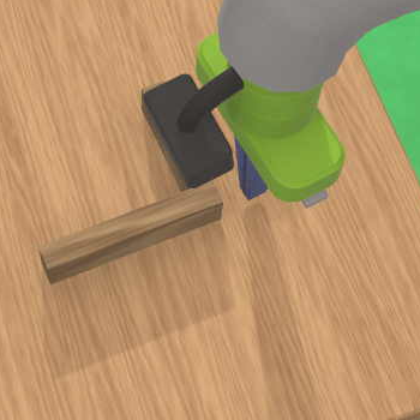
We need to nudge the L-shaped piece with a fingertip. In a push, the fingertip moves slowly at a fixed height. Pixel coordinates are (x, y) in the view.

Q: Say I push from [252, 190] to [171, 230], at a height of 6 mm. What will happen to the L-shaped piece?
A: It slides, and turns clockwise by about 20° (seen from above).
